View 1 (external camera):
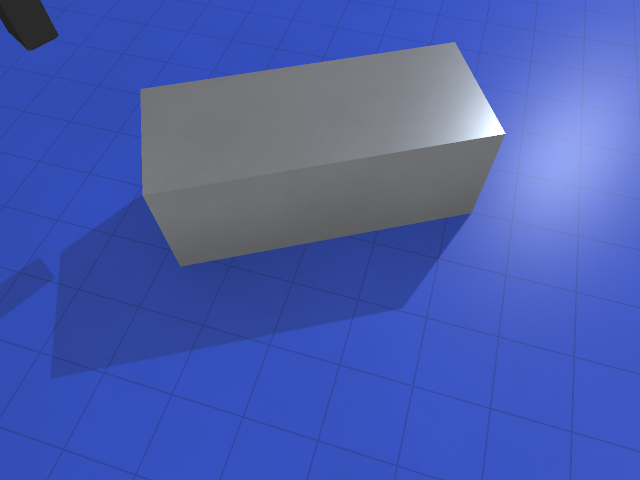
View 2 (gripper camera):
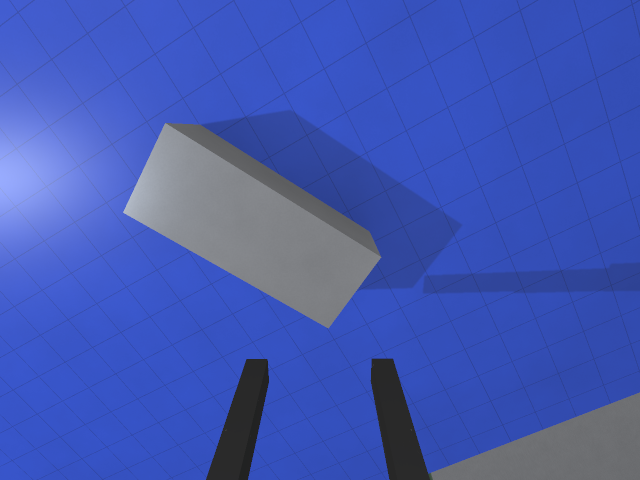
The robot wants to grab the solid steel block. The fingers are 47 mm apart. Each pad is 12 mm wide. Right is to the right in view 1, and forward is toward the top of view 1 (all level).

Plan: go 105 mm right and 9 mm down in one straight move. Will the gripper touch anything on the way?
No
